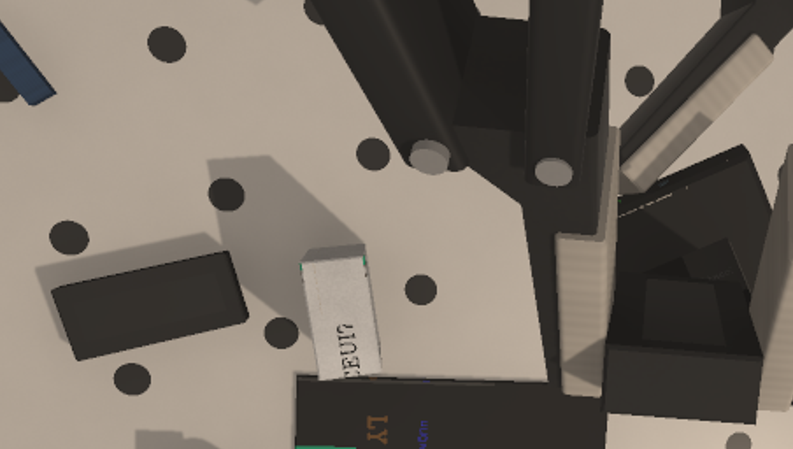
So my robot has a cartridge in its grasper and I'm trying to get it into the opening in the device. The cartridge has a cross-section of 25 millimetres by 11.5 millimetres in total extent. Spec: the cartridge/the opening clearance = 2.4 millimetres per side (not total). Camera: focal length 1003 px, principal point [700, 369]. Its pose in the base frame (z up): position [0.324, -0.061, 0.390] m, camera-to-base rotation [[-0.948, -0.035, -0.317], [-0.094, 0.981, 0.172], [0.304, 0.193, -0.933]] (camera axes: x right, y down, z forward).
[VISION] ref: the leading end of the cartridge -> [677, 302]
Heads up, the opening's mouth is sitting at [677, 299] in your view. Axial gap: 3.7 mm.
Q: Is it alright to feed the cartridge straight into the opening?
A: Not yet. Roll the cartridge 28 deg anticlockwise, as seen from its rear end. Then guide it straight in.
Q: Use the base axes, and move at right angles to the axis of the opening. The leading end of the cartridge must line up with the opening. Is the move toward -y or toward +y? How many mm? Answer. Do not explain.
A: +y, 0.1 mm
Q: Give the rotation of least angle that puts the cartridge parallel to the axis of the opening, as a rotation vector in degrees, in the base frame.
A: [0, 0, 0]
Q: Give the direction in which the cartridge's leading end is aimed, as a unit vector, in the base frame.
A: [-0.26, -0.13, -0.96]
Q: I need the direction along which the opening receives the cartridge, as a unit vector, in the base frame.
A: [-0.26, -0.13, -0.96]
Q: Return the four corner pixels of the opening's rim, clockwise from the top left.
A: [597, 291], [727, 237], [755, 306], [628, 358]
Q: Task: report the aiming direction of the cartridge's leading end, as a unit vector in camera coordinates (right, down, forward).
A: [-0.03, -0.30, 0.95]
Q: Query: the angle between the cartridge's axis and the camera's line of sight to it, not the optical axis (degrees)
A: 14 deg
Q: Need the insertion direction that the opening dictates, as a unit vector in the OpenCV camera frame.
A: [-0.03, -0.30, 0.95]
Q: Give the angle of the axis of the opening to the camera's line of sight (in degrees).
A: 14 deg
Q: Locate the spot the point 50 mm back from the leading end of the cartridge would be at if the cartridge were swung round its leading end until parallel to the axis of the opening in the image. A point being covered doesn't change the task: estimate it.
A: [681, 377]
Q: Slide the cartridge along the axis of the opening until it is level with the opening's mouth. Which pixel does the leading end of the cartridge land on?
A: [677, 298]
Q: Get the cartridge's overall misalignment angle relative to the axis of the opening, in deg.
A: 0 deg
